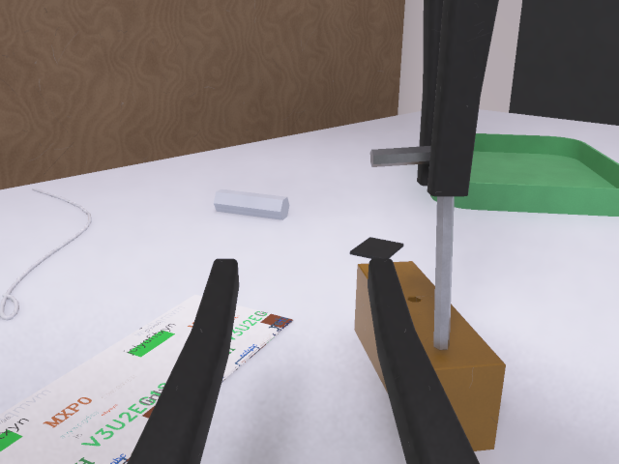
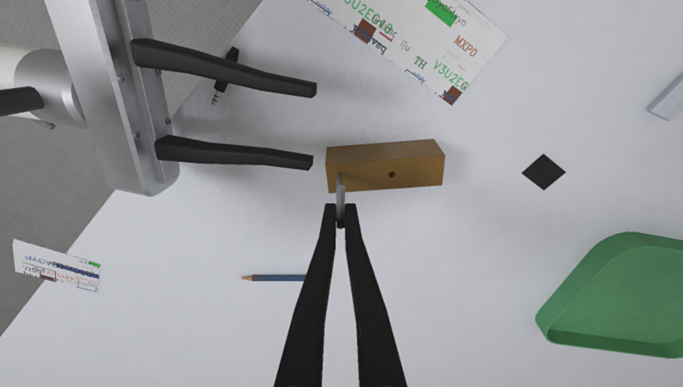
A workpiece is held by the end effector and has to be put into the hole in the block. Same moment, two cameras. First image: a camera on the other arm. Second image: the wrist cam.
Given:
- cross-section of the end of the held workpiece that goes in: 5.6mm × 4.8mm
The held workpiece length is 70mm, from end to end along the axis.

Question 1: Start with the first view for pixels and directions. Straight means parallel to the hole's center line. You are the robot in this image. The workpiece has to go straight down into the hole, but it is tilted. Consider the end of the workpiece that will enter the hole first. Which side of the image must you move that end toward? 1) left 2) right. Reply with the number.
1
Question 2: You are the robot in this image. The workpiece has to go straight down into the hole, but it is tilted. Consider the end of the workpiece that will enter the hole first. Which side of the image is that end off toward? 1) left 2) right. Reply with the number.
2
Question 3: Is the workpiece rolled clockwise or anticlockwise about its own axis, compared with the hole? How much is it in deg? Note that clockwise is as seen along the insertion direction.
Unclear from this view: somewhere between 19° clockwise and 9° anticlockwise. I'd look again from closer, or from another side.
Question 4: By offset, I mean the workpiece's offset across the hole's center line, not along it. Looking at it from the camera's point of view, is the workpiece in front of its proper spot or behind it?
front
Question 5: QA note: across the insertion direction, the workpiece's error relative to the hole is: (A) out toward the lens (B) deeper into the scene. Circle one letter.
A
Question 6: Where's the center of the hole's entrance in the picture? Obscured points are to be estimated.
(414, 298)
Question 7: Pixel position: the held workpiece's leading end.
(441, 346)
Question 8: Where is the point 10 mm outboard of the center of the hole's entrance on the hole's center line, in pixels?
(416, 276)
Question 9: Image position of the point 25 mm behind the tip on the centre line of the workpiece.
(443, 279)
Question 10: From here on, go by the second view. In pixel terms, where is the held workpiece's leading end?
(339, 174)
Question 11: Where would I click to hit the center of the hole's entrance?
(392, 174)
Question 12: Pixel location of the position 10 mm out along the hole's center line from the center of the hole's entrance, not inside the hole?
(394, 181)
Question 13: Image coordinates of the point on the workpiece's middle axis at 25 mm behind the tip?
(339, 189)
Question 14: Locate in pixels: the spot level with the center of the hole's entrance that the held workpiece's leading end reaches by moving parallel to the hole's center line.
(339, 173)
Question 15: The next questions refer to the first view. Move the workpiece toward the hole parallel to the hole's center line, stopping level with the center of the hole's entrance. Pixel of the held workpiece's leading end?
(441, 351)
